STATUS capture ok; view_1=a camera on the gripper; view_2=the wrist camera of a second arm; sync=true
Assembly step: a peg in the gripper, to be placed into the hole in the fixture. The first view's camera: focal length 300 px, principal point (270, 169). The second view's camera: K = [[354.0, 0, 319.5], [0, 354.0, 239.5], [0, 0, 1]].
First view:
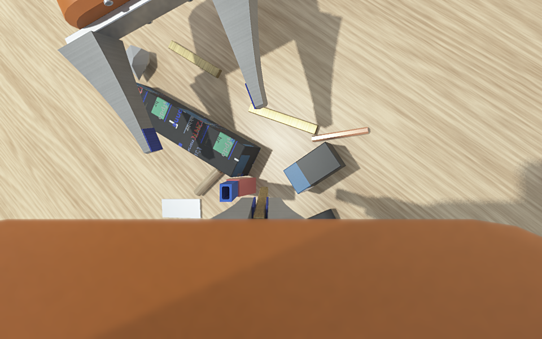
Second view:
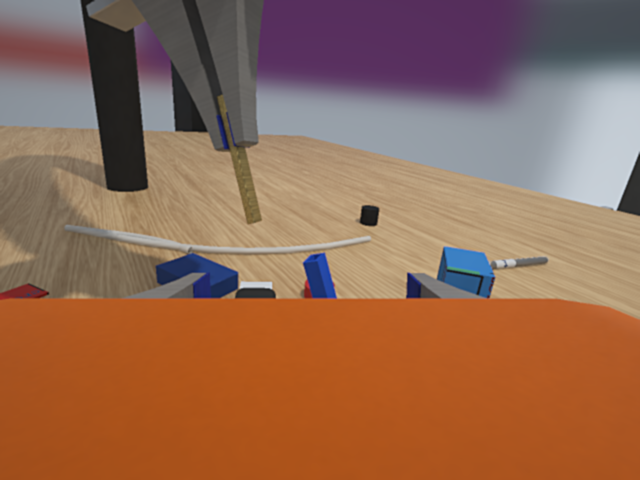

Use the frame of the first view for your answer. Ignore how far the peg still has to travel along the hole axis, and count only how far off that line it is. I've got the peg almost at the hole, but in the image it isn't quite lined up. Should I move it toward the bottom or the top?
bottom
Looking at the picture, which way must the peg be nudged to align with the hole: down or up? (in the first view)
Down
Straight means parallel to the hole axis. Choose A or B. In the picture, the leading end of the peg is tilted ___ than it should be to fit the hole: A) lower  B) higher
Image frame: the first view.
B
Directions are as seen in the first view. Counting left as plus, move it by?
26 mm
